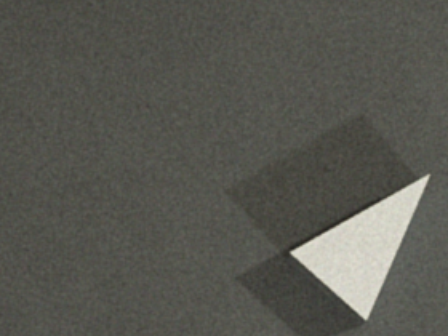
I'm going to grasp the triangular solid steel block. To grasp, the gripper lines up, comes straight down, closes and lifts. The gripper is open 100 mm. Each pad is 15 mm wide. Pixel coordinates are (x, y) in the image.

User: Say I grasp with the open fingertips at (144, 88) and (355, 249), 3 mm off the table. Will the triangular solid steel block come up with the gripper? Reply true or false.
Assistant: false
